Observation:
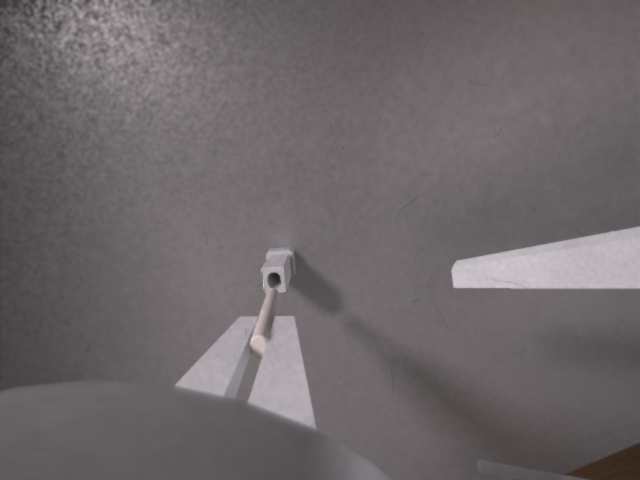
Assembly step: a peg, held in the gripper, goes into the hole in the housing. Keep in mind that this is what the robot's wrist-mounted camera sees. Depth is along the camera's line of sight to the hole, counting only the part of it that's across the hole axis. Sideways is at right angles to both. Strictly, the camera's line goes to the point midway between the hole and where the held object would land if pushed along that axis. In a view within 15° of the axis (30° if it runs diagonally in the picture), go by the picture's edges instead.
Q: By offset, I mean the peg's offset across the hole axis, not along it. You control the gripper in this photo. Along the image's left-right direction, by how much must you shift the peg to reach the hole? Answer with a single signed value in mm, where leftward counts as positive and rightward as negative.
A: +2.1 mm
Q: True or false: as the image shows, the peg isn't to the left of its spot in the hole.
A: True
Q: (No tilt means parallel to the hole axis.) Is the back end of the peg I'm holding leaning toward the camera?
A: Yes.
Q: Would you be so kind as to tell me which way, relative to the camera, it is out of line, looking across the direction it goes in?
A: Away from the camera
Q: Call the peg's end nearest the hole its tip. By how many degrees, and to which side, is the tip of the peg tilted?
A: 1.5° to the left
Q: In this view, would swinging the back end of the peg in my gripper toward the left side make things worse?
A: No
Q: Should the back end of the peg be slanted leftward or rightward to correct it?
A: It should be slanted leftward.
